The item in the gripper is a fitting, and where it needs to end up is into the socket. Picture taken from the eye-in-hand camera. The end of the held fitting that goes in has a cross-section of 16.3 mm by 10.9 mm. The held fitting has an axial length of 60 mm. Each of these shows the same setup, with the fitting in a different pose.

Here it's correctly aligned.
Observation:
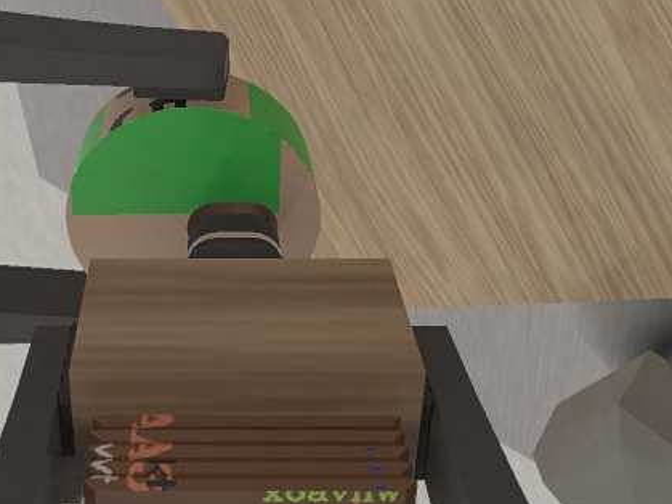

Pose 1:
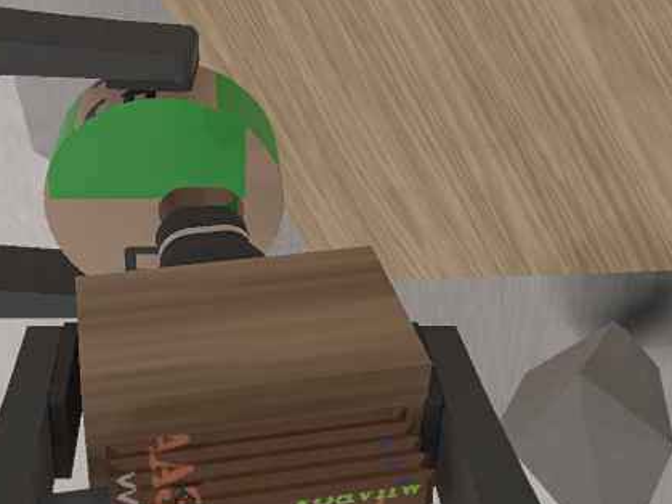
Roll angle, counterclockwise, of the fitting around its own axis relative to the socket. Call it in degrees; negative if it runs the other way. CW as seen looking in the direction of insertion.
0
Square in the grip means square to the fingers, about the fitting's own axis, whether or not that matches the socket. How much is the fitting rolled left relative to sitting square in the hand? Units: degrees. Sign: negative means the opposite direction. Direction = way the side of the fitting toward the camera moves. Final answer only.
0
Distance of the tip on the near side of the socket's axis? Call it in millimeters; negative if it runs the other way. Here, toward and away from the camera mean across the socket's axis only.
4.9
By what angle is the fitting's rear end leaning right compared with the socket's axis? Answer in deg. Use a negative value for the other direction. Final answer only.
9
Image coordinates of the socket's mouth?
(201, 211)
